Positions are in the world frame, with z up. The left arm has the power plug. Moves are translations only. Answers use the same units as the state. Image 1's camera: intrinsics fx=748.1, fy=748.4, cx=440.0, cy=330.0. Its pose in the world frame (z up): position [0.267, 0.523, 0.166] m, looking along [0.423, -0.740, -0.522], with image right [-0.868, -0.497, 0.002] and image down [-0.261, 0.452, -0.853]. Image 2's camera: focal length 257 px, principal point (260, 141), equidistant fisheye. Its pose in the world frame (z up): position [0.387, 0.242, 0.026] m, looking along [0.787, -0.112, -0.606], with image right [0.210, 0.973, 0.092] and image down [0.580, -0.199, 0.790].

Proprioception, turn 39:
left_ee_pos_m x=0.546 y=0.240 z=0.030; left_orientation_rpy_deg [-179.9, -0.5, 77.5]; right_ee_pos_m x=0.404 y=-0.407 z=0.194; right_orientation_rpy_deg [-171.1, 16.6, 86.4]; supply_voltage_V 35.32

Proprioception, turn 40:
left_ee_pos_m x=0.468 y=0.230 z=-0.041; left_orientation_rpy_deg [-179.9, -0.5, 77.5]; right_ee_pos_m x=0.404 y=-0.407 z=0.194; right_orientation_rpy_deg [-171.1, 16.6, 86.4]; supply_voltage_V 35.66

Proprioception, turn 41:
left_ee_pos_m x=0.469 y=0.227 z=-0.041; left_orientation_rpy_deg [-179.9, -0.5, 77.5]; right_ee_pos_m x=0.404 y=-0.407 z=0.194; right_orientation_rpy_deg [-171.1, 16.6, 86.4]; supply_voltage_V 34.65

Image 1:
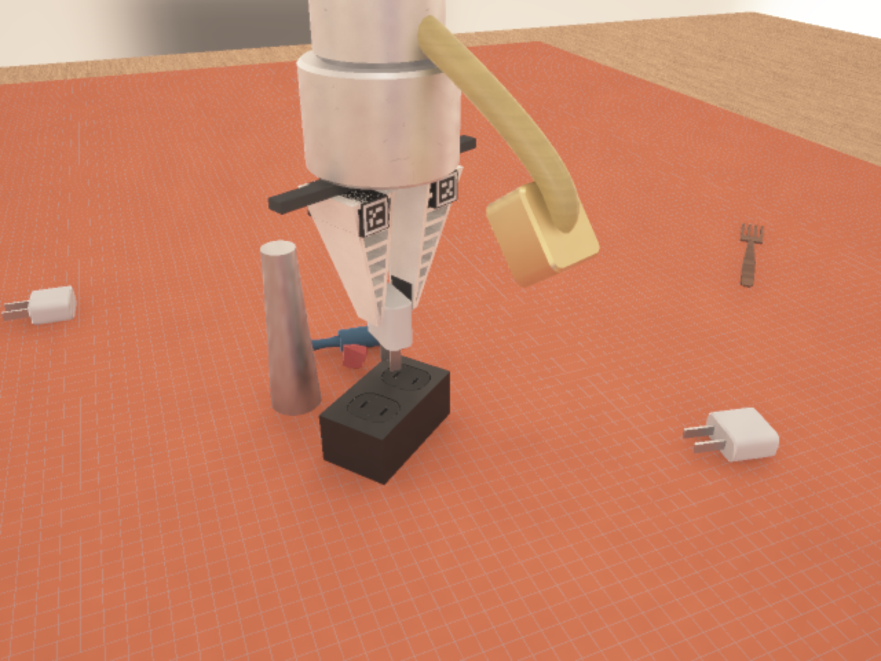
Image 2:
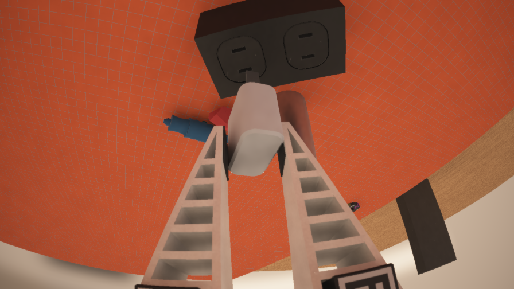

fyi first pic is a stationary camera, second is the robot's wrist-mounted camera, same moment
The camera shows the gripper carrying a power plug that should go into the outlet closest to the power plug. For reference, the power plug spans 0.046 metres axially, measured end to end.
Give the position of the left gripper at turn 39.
x=0.546 y=0.240 z=0.030

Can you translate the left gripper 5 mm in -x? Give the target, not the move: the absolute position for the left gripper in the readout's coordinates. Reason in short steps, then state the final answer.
Now at x=0.469 y=0.227 z=-0.041
Move by x=-0.005 y=0.000 z=0.000
x: 0.469 - 0.005 = 0.464
y: 0.227 + 0.000 = 0.227
z: -0.041 + 0.000 = -0.041
=> x=0.464 y=0.227 z=-0.041
